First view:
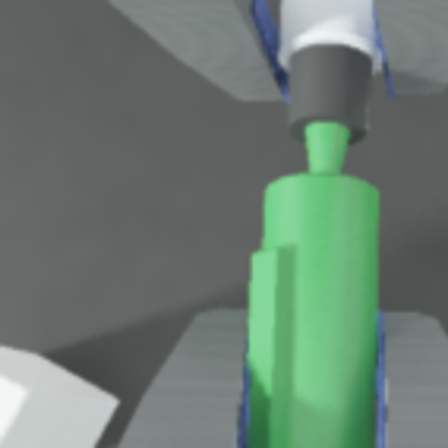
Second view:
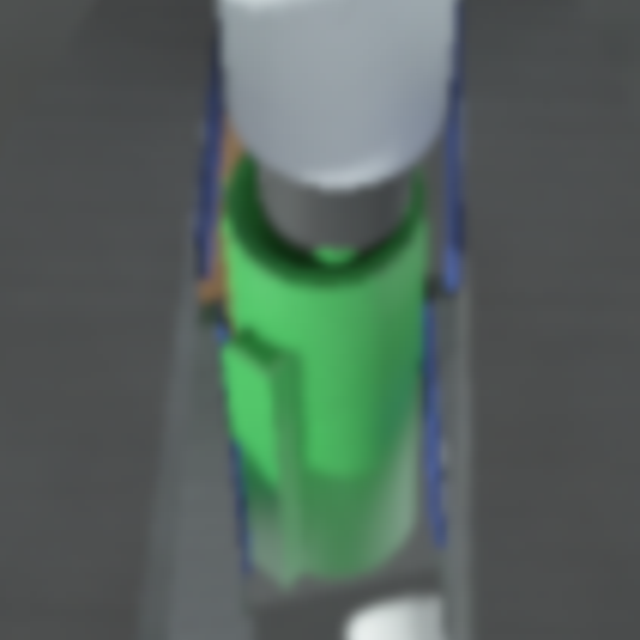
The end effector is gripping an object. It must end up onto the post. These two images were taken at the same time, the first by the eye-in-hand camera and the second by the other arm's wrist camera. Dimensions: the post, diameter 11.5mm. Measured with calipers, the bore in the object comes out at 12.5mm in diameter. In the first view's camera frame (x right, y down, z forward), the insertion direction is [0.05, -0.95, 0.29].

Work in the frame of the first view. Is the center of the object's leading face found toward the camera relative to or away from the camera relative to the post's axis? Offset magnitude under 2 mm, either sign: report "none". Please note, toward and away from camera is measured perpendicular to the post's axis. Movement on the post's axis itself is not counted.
Away
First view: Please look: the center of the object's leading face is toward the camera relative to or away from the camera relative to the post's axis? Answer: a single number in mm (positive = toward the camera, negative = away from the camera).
-4.0
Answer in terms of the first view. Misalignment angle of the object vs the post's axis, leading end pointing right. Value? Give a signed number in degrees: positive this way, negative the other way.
-1
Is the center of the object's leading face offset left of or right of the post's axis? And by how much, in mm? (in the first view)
0.4 mm left
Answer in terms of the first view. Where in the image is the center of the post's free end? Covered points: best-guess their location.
[325, 178]
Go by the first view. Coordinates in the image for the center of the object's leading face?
[322, 192]
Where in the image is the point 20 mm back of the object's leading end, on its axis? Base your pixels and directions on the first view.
[318, 337]
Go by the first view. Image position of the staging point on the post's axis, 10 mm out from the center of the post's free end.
[321, 250]
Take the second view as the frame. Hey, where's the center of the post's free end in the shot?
[336, 241]
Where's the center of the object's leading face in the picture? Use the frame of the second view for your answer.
[324, 197]
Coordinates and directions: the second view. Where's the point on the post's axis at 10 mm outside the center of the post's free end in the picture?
[336, 314]
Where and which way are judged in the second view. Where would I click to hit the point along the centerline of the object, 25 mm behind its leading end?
[330, 362]
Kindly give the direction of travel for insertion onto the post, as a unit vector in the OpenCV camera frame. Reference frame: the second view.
[0.00, -0.70, -0.71]
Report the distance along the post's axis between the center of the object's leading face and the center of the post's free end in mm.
0.4 mm
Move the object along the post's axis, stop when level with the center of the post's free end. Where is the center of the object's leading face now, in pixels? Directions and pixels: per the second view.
[324, 194]
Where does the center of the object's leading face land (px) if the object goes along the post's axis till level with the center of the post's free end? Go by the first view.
[322, 189]
